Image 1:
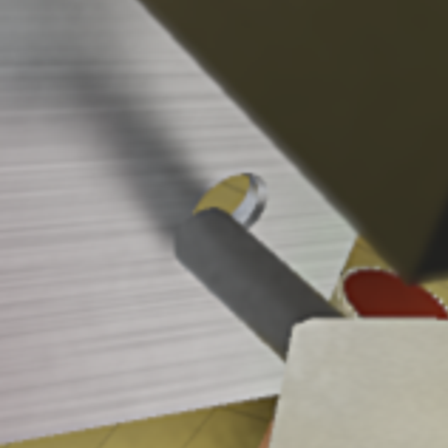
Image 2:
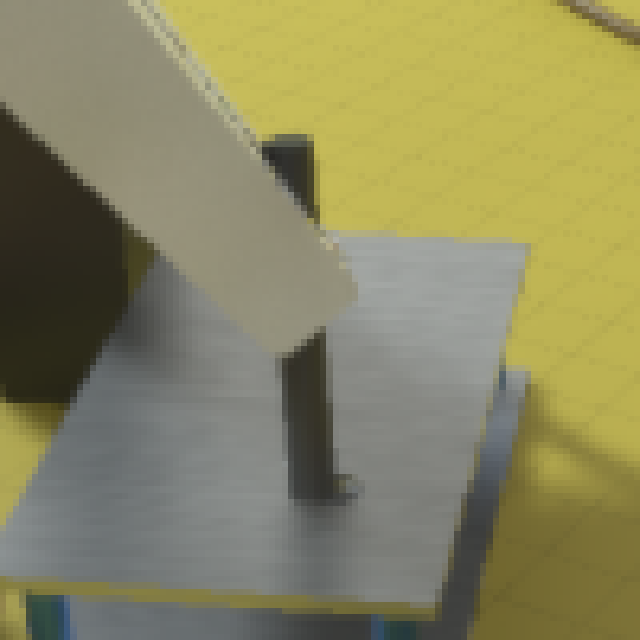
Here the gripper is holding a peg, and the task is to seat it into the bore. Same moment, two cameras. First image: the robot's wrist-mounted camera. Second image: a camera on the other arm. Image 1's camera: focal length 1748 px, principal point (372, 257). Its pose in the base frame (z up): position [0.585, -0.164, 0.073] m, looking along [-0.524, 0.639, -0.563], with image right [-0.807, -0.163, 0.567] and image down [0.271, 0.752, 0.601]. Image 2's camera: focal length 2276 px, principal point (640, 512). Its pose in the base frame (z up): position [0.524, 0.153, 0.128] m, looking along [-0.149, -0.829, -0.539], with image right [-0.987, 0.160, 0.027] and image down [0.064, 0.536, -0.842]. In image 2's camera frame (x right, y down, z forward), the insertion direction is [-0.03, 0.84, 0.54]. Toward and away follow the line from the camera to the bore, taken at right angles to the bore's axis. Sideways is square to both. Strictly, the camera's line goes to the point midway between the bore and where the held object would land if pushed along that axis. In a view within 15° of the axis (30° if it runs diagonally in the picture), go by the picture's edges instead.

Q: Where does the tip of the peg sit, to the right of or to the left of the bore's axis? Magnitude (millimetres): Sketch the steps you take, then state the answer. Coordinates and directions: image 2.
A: Tip at (312, 493), bore at (334, 489)
Gap along the axis ≈ 0.6 mm
Pushed straight in, it lands at (313, 497)
Its miss has a component of 21.6 px left
Scale that way ≈ 8.61 px/mm
Offset = 21.6 / 8.61 = 2.5 mm
So: 2.5 mm left
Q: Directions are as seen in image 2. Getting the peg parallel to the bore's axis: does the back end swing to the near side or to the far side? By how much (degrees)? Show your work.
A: If it were straight, the peg would be seen about 58° from end-on
It's seen about 67° from end-on
Its back end leans 67 - 58 = 9° to the far side, so its tip points to the near side
So: 9° to the near side
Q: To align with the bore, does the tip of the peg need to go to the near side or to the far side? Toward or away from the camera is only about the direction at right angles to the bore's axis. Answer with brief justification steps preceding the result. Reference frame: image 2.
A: Image 2: tip at (312, 493), bore at (334, 489)
Image 1: tip at (204, 238), bore at (229, 210)
Let g be the gap along the axis, d the offset away from image 2's camera, and s the offset to the right in image 2
s ≈ -2.5 mm
In image 2 it looks -0.4 mm out along the axis: 0.85 g + 0.53 d = -0.4
In image 1 it looks 0.4 mm out along the axis: 0.78 g - 0.5 d + 0.38 s = 0.4
Solving: g = 0.6 mm, d = -1.7 mm
So: far side
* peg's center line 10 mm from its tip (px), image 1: (272, 300)
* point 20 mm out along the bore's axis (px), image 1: (371, 368)
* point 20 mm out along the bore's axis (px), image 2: (326, 338)
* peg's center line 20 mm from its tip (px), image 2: (301, 331)
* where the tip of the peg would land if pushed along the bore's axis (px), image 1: (200, 234)
